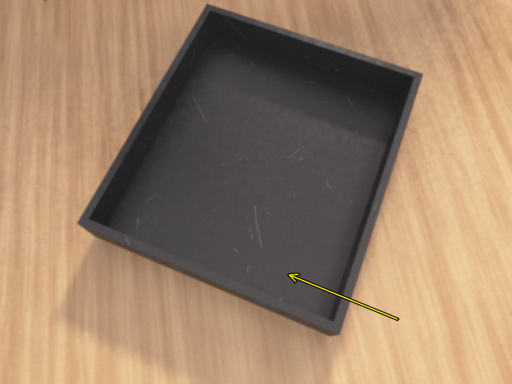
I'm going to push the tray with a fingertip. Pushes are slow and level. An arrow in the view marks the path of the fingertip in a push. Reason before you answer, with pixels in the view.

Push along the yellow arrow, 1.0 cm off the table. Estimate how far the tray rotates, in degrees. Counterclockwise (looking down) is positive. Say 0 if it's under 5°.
Center of mass: [262, 157]
Path: [397, 319] to [289, 275]
Looking along the push, its line passes 5.5 cm left of the center of mass.
Pushing on the left turns it clockwise.
Answer: -18
